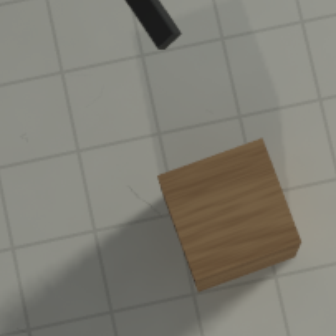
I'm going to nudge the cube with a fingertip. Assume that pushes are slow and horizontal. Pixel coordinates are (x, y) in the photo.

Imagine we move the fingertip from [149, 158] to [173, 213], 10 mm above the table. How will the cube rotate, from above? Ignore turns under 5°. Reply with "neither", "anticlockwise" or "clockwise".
anticlockwise
